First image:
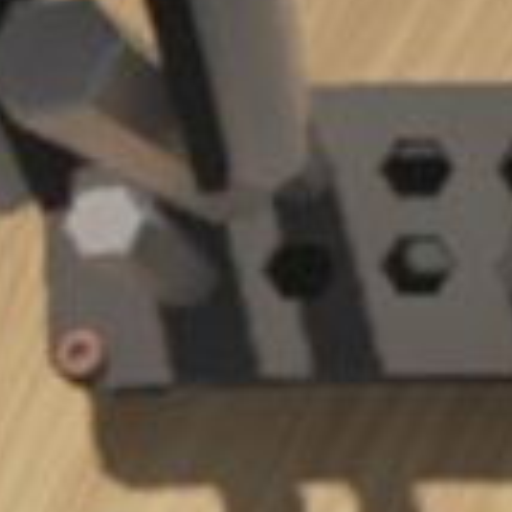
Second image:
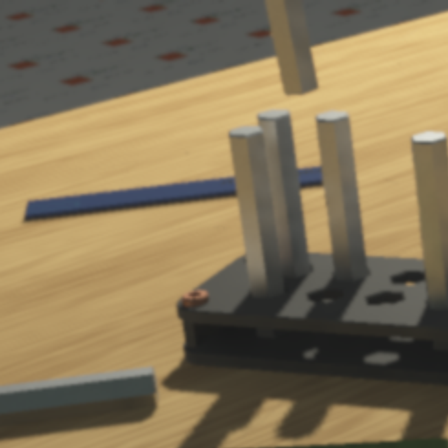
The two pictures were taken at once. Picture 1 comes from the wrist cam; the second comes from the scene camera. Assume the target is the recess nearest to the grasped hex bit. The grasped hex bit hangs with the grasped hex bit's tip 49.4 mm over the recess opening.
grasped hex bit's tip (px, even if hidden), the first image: (236, 182)
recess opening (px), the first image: (299, 269)
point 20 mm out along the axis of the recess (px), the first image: (278, 242)
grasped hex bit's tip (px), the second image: (301, 90)
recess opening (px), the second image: (325, 294)
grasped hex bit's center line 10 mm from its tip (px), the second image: (292, 47)
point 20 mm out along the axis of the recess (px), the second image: (315, 214)
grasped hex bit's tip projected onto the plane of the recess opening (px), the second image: (327, 293)
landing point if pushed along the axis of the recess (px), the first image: (299, 264)
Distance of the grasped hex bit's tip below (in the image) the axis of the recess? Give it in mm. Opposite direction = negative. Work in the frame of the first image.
-0.8
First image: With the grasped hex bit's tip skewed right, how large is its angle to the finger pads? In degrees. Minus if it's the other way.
4
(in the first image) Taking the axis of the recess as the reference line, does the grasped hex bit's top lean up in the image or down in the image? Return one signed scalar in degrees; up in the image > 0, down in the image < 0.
-4
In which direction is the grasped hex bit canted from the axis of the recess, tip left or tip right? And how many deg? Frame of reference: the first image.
3 degrees right
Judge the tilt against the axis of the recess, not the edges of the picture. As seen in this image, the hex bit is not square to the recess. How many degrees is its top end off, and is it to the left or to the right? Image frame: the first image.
3 degrees, to the left
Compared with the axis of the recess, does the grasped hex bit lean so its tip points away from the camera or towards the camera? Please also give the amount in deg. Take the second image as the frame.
2 degrees away
